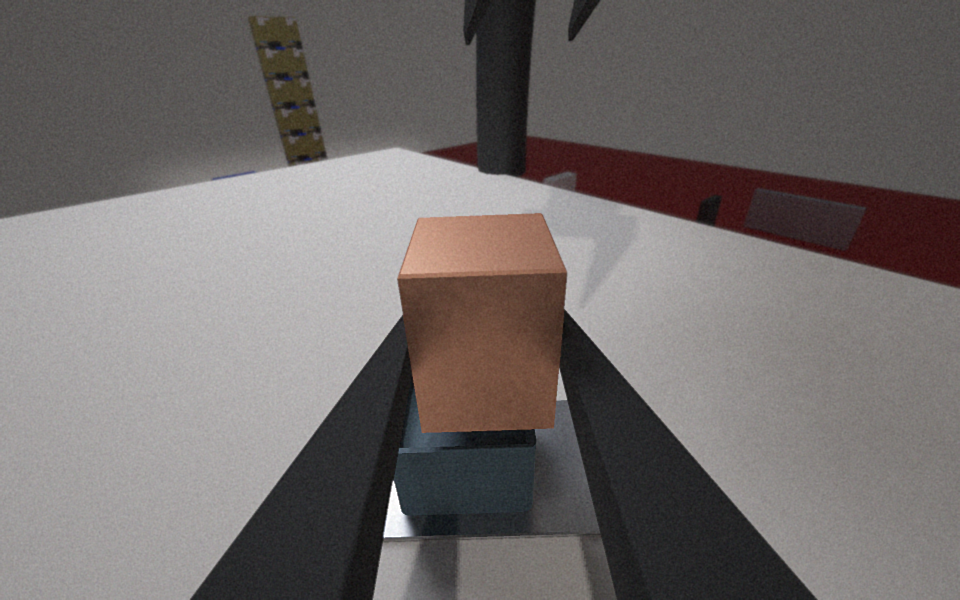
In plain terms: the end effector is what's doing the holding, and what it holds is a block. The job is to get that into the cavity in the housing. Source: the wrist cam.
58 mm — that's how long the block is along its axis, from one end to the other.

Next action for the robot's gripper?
Shift the block 9.2 mm left and 5.7 mm away from the camera. Then guide it straight in.

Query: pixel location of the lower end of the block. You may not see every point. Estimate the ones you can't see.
(486, 386)

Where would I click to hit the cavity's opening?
(462, 395)

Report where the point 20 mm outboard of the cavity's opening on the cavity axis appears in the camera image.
(459, 355)

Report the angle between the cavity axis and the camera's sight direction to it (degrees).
46°

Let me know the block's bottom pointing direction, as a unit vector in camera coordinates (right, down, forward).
[0.04, 0.85, 0.52]

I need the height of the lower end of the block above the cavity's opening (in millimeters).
9.5 mm

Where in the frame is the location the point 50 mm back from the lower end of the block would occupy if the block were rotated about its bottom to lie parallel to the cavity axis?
(481, 264)

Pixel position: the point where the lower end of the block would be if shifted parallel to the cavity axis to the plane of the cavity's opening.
(486, 404)
